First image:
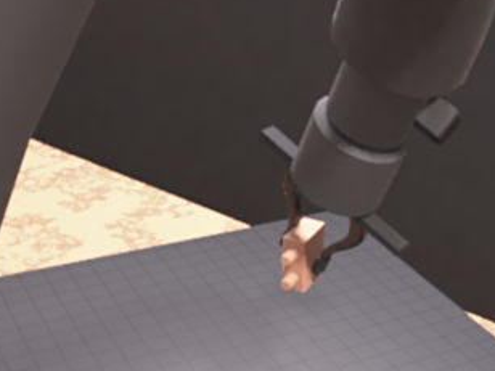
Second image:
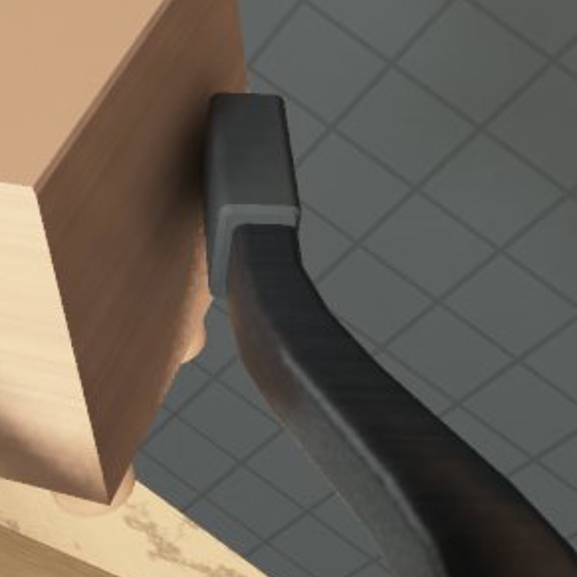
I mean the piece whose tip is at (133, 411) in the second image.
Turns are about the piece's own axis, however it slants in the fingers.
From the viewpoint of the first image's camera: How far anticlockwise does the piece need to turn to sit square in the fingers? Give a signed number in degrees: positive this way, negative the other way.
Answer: -23
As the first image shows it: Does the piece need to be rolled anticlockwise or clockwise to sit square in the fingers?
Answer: Clockwise
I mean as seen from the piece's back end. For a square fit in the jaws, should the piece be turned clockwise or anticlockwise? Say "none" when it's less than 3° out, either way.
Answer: Anticlockwise
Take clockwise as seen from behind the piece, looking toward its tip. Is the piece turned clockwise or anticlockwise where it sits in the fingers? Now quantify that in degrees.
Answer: 23° clockwise
